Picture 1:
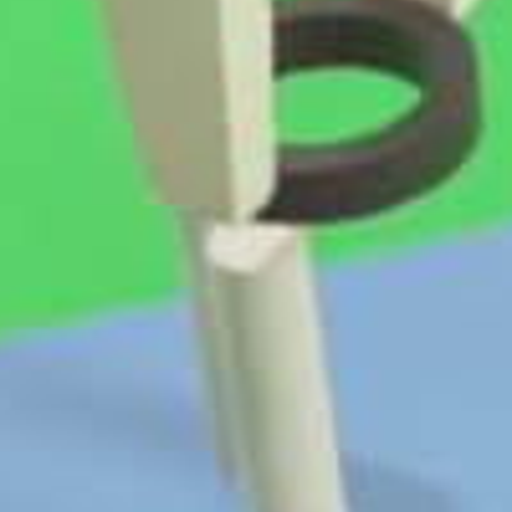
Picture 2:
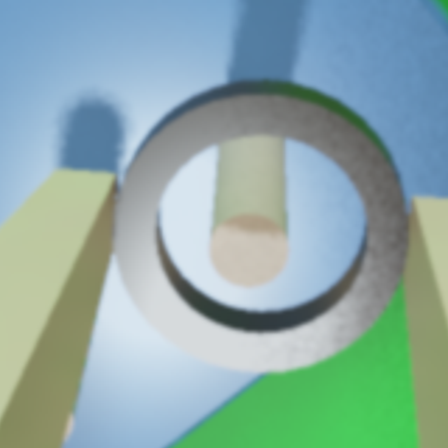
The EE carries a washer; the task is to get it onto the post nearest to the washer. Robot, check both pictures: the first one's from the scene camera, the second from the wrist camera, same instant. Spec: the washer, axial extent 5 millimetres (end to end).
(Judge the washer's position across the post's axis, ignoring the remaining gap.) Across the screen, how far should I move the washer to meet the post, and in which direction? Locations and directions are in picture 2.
1.3 mm to the left
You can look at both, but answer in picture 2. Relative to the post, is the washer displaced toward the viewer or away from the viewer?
Toward the viewer
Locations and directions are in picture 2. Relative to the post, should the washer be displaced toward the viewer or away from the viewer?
Away from the viewer
